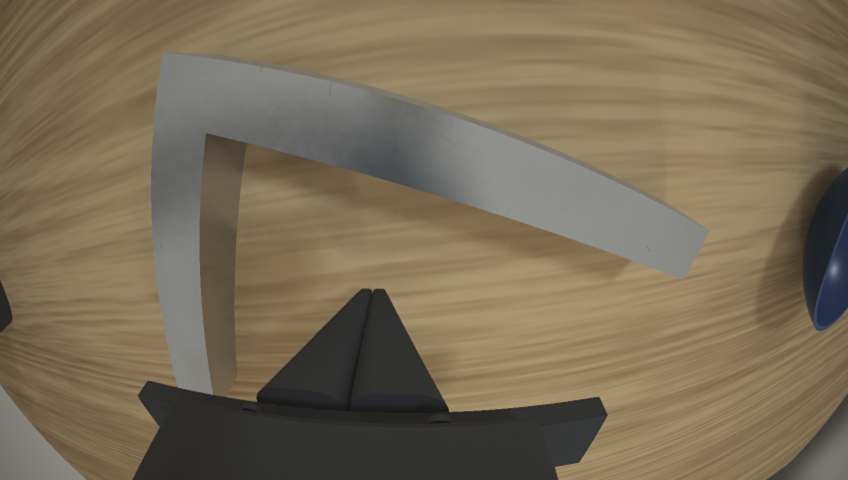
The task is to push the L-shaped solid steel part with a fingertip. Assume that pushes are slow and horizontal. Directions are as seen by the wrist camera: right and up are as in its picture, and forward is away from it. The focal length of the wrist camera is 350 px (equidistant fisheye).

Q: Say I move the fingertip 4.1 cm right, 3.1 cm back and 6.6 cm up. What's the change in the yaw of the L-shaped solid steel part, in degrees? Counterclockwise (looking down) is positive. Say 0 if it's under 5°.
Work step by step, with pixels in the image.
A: The push goes from (374, 308) to (532, 54).
In the image, it goes mostly up.
The center of mass is at (322, 220).
The push's line passes right of the center of mass.
Pushing up, right of the center of mass, turns it counterclockwise.
Answer: 18
